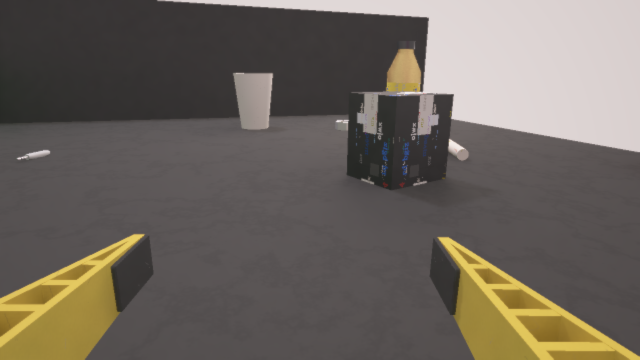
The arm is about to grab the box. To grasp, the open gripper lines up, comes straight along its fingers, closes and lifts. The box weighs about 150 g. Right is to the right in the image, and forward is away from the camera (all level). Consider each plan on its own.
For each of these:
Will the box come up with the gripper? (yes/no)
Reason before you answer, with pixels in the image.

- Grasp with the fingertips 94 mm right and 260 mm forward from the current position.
Open fingertips: (351, 139) and (452, 140)
Their height above the table: 49 mm
Way in: clear.
The fingers overlap it by 15 mm from their tips.
They meet a corner or a slope.
That's too steep for friction to hold.
Answer: no

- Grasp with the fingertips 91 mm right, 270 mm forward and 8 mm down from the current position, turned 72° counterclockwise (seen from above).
Open fingertips: (390, 155) and (402, 138)
Their height above the table: 41 mm
Way in: a finger hits the box at (436, 133).
Answer: no
